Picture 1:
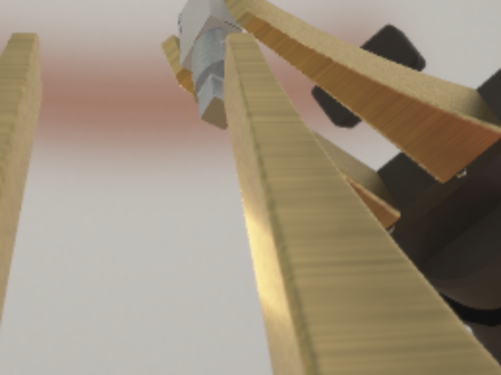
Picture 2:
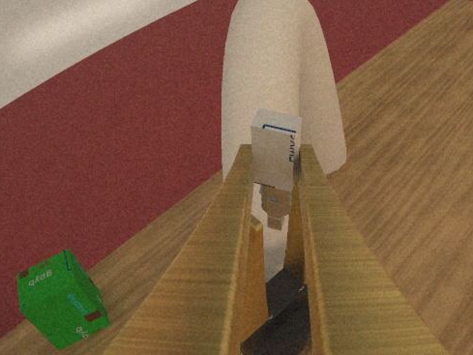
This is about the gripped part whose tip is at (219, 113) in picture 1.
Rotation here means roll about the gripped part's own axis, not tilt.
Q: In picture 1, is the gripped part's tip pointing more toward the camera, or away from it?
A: Toward
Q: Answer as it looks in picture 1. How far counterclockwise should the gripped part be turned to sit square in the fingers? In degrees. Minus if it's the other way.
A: -17
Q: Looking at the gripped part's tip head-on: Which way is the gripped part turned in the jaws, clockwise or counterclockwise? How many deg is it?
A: 17 deg counterclockwise
